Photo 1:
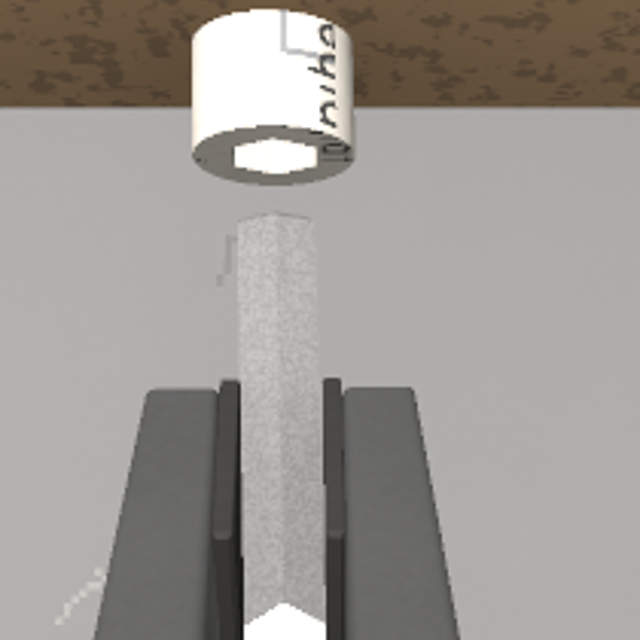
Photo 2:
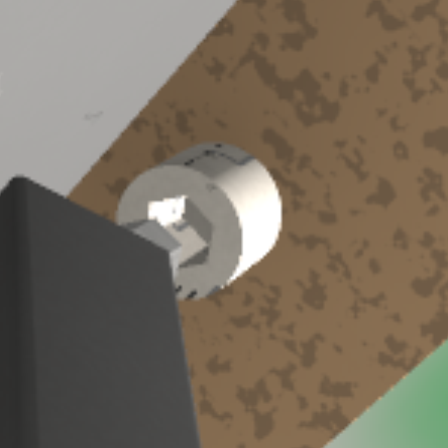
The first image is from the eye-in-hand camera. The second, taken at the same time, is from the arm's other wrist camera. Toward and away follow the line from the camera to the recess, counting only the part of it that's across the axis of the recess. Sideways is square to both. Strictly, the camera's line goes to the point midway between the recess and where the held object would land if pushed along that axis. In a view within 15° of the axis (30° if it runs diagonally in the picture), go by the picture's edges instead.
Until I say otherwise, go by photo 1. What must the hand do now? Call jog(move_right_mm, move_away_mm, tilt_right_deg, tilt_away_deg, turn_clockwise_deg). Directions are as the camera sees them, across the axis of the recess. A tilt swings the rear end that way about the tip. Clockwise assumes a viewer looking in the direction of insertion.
jog(-0.1, 0.0, 0, 0, 0)
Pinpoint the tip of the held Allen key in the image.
x=276, y=224
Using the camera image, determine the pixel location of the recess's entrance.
x=274, y=156
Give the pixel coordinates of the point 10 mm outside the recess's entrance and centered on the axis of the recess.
x=276, y=282
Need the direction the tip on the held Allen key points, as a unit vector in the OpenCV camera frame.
[-0.04, -0.98, 0.19]
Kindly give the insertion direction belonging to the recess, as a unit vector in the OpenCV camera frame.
[-0.04, -0.98, 0.19]
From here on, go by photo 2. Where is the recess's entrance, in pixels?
x=178, y=233
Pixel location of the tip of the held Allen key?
x=150, y=251
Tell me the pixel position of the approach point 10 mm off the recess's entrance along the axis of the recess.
x=126, y=266
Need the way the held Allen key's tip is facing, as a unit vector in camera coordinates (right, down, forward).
[0.42, -0.31, 0.85]
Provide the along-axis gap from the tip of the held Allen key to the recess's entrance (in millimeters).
5 mm
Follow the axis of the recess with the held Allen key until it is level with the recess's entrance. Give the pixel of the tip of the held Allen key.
x=177, y=233
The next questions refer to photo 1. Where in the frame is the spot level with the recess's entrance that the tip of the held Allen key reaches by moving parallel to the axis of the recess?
x=275, y=157
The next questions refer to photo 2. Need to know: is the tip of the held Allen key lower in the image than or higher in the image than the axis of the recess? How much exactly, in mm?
0 mm
